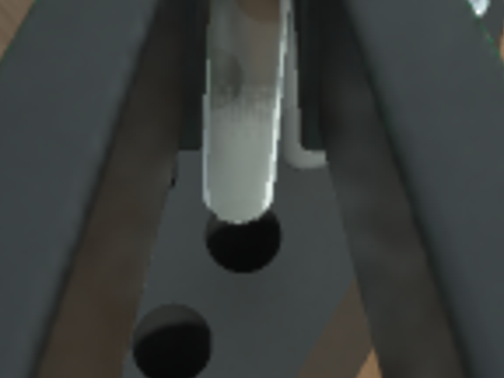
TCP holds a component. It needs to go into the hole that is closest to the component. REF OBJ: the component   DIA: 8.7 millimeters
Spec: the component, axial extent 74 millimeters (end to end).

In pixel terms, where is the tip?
(237, 192)
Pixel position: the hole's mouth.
(243, 235)
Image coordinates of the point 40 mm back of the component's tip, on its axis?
(247, 8)
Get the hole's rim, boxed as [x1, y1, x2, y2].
[205, 198, 281, 273]
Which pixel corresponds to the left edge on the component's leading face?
(205, 191)
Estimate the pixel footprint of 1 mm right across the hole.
7.8
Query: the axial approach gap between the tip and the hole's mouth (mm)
13.4 mm
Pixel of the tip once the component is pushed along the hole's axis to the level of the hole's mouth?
(237, 243)
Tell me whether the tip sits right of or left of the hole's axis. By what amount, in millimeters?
left, 0.8 mm
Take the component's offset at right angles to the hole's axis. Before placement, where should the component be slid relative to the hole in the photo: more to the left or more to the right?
It should be slid more to the right.
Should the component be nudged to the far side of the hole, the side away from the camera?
Yes
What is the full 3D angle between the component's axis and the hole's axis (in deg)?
1 degree
